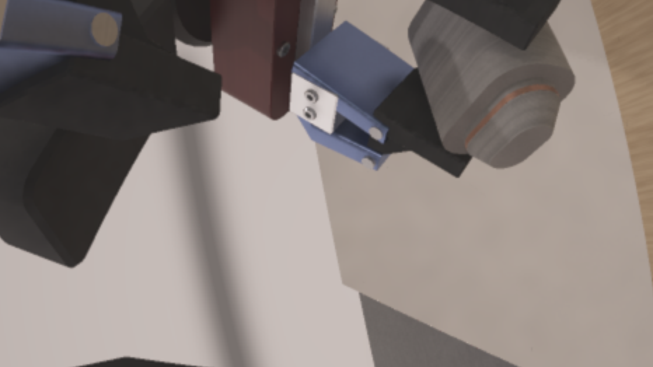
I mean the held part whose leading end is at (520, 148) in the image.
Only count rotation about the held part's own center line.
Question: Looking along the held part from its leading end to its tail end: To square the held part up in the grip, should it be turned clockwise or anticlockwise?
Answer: Anticlockwise

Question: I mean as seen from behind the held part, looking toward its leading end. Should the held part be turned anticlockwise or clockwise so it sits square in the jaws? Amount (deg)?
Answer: Clockwise, 11°

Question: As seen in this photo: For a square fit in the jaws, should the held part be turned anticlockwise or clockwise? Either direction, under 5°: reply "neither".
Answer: Anticlockwise

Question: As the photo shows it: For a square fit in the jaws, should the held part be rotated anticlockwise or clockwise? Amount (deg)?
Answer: Anticlockwise, 11°
